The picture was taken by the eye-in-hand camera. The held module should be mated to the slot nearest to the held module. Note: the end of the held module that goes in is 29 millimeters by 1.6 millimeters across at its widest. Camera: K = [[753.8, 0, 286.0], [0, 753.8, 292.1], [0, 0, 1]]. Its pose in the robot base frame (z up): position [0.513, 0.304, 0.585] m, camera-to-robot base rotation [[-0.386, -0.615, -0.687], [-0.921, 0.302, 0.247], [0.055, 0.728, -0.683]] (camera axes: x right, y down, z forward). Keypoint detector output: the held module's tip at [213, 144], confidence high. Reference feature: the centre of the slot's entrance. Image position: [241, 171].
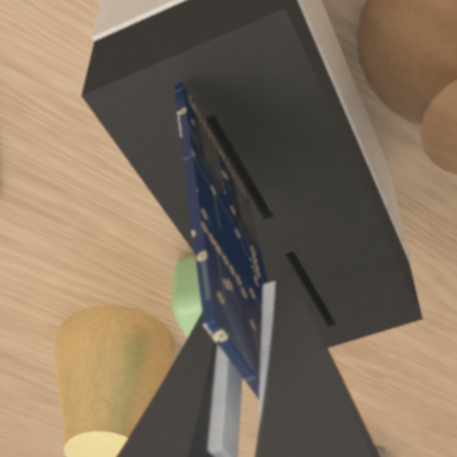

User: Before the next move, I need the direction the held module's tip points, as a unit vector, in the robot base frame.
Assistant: [-0.07, 0.15, -0.99]
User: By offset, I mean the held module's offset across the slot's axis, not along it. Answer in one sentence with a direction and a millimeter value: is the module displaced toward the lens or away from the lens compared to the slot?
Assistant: It is displaced 9 mm toward the lens.
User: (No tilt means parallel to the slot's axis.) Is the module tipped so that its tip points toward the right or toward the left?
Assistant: Its tip points toward the left.
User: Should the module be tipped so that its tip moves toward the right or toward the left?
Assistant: Its tip should move toward the right.
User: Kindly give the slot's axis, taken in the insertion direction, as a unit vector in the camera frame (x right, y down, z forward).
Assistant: [-0.06, -0.73, 0.68]
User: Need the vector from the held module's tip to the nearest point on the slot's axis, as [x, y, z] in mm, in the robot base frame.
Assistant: [-10.7, -1.2, 0.0]
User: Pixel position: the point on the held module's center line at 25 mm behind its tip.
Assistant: [226, 213]
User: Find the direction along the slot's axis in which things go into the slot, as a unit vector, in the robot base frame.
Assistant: [0.00, 0.00, -1.00]
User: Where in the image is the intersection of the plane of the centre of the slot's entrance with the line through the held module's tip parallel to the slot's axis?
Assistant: [213, 135]
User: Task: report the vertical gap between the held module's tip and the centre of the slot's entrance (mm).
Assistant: 3
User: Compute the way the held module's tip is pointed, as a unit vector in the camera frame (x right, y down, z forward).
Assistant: [-0.16, -0.63, 0.76]
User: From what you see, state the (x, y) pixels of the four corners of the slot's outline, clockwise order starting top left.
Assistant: [204, 119], [214, 115], [273, 217], [265, 220]
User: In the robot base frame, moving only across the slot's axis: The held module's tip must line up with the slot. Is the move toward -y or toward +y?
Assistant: -y
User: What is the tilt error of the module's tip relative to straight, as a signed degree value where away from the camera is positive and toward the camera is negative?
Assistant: +7.1°
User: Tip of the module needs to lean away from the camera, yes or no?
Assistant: No
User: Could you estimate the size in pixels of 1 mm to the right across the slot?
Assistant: 4.7
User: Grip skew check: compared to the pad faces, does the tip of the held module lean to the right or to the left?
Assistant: left
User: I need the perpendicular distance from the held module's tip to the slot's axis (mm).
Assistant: 11
